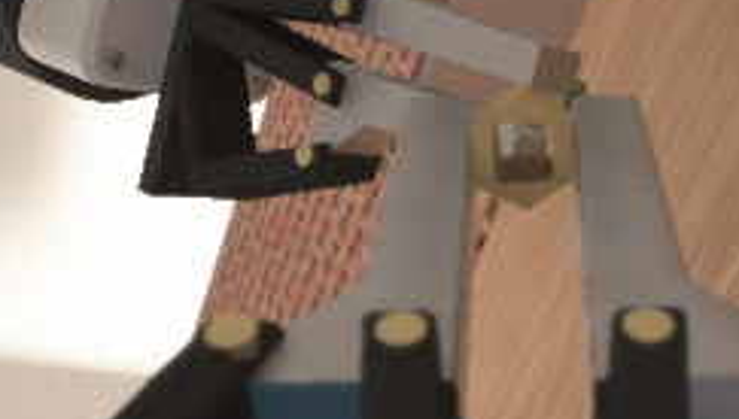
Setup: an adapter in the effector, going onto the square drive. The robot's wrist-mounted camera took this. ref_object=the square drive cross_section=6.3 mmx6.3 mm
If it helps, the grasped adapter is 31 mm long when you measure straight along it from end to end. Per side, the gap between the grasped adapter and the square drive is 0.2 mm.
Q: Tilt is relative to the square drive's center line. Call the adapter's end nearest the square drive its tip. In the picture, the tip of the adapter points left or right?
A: left
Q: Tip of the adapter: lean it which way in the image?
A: Right
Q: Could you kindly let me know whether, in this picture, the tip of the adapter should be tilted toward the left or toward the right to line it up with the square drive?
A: The tip should be tilted toward the right.
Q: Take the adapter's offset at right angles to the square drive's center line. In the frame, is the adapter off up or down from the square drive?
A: down
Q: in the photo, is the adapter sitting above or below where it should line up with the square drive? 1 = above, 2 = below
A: 2
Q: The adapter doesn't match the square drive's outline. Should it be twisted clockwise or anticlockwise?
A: clockwise
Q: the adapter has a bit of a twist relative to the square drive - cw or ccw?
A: ccw
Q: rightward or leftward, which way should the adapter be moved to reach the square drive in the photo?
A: leftward
